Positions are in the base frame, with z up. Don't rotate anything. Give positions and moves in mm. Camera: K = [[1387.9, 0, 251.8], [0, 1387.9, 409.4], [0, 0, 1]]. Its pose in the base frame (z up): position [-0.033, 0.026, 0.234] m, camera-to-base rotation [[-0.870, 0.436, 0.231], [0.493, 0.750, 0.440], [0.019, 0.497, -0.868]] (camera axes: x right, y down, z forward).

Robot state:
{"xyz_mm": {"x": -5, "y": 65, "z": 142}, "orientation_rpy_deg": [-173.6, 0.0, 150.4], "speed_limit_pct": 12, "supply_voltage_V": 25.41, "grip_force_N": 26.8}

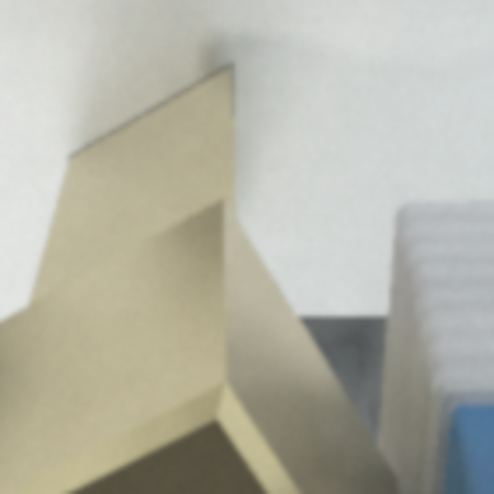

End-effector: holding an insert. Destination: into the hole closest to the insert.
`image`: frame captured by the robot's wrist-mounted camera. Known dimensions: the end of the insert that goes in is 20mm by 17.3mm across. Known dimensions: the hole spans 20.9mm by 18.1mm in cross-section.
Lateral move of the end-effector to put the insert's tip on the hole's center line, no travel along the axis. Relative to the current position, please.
{"x": 0, "y": 0, "z": 0}
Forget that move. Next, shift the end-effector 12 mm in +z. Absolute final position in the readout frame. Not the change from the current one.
{"x": -5, "y": 65, "z": 154}
